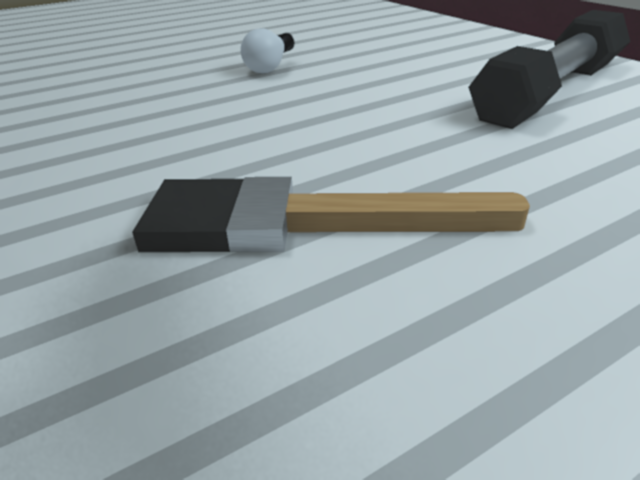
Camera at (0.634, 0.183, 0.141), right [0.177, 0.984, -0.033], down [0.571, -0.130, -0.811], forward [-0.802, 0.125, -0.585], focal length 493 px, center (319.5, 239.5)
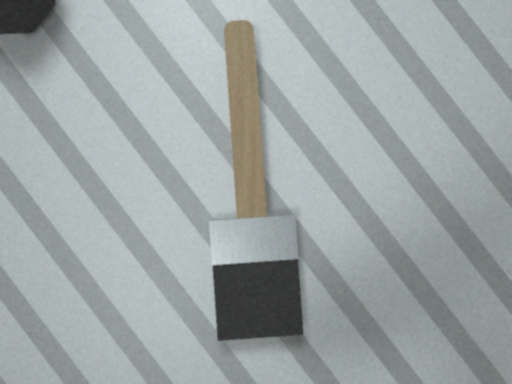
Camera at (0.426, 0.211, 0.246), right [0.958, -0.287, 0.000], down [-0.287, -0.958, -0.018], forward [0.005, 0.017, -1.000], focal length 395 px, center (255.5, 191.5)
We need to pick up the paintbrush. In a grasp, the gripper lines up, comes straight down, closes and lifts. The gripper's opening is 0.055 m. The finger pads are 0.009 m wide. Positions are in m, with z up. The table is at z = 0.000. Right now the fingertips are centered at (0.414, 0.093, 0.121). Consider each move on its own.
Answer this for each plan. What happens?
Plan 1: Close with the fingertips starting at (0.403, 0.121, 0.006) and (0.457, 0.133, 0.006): It slips out as the fingers close.
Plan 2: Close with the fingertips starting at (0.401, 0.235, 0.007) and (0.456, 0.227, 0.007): It's held firmly, and lifts cleanly.
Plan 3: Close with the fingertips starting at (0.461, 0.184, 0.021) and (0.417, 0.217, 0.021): The fingers miss it, and close on air.
